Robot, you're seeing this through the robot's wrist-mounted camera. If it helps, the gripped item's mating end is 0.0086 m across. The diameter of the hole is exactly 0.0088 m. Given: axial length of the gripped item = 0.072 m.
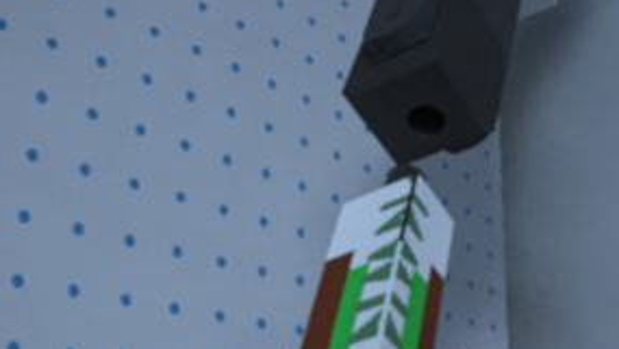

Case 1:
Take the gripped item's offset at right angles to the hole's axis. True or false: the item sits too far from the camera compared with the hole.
False
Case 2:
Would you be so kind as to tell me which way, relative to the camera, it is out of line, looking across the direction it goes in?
Toward the camera
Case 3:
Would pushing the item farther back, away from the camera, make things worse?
No
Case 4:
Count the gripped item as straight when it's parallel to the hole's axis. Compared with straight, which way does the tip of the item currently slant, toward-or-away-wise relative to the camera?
Away from the camera
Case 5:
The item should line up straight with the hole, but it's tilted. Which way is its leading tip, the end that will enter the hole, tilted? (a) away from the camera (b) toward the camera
a
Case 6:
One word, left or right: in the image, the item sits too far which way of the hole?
left
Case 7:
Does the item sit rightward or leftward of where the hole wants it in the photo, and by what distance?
Leftward, 1.1 mm
